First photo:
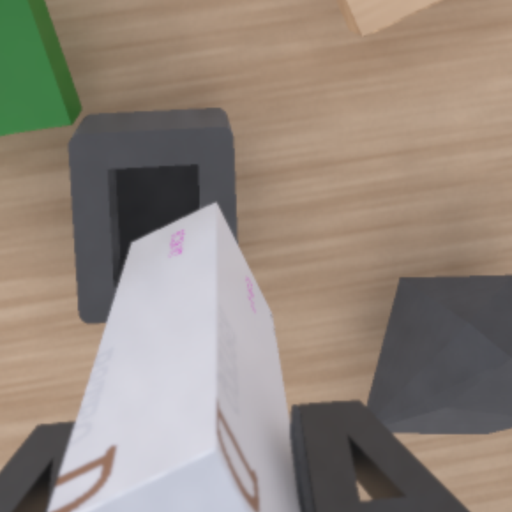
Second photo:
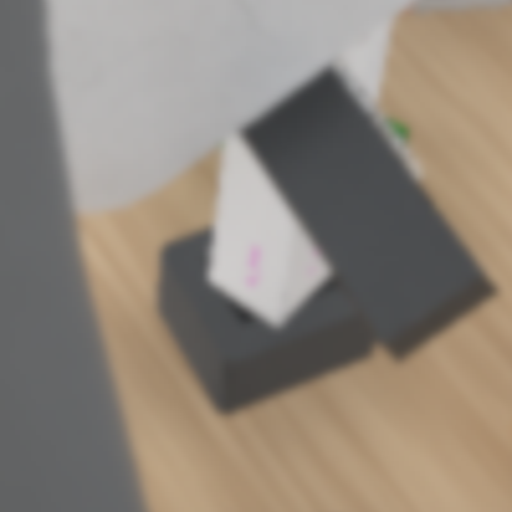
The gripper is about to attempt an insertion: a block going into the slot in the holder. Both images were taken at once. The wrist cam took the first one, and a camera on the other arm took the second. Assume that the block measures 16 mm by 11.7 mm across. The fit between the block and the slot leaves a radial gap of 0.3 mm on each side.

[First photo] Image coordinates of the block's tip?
(202, 277)
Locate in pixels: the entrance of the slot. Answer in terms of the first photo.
(155, 226)
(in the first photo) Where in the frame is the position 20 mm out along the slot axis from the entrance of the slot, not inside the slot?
(150, 282)
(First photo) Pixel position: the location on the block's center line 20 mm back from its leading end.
(199, 350)
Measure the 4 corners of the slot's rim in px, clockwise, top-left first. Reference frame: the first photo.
(107, 169), (198, 164), (203, 281), (113, 287)
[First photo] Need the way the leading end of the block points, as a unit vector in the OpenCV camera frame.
[-0.04, -0.10, 0.99]
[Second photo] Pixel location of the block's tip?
(279, 268)
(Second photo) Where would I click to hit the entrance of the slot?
(273, 272)
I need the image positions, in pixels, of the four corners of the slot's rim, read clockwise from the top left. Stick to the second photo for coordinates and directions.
(202, 260), (302, 222), (344, 284), (242, 324)
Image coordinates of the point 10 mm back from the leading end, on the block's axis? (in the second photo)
(285, 223)
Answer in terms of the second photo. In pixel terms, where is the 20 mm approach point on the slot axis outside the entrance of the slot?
(287, 188)
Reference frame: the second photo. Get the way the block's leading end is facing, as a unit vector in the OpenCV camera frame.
[0.00, 0.68, 0.74]
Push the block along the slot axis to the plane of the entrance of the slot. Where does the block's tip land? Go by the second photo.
(271, 312)
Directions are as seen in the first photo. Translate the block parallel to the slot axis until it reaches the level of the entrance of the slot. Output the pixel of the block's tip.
(200, 248)
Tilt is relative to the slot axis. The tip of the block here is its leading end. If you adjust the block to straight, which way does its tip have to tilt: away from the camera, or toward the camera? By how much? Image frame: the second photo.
Away from the camera, 2 degrees
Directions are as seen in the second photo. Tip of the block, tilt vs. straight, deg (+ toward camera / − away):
2°
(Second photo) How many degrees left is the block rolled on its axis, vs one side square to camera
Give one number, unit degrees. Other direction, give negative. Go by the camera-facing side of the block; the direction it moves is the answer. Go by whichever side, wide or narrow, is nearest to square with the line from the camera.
30
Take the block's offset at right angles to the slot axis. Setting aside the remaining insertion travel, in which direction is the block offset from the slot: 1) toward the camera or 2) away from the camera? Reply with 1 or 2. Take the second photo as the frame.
1
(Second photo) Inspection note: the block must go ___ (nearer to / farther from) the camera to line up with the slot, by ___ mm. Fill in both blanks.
Farther from, 6.9 mm
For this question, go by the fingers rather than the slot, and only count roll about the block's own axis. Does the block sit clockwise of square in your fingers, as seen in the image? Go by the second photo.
No
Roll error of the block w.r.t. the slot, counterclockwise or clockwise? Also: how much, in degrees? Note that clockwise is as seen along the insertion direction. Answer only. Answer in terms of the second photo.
24° counterclockwise
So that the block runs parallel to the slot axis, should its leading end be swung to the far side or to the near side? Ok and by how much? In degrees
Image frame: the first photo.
1° to the near side
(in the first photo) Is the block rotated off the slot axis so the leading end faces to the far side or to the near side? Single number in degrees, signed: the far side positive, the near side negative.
1
